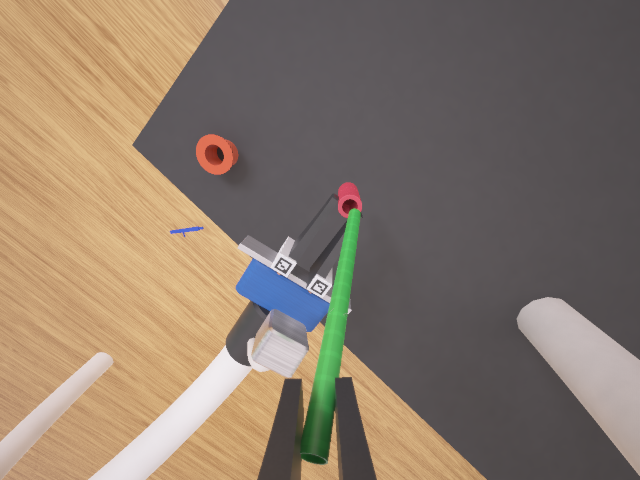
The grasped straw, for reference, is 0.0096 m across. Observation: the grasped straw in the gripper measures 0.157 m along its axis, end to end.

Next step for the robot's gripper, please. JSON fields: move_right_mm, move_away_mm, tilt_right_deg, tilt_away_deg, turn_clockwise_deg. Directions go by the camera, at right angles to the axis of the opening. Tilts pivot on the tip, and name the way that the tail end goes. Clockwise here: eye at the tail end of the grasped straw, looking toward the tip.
{"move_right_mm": -2.9, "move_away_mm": -4.7, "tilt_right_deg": 9, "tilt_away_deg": -10, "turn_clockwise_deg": 0}
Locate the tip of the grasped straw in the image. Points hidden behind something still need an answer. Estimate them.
(354,213)
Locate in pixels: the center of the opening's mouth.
(349,206)
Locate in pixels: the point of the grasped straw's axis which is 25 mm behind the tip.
(351,230)
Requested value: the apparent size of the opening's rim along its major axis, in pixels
16
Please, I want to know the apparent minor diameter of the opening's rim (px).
15
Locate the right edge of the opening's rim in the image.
(357,205)
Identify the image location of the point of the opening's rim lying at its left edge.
(342,208)
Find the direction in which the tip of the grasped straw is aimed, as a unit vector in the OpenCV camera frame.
[0.19, -0.57, 0.80]
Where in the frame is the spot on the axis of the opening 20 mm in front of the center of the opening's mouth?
(350,214)
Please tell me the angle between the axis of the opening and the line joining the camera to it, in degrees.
16
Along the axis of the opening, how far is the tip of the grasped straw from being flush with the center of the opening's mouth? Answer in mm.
Hard to tell at this size: roughly 0 to 18 mm. A closer look would help.
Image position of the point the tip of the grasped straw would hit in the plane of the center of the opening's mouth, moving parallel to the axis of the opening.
(354,211)
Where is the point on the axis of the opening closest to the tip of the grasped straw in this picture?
(350,208)
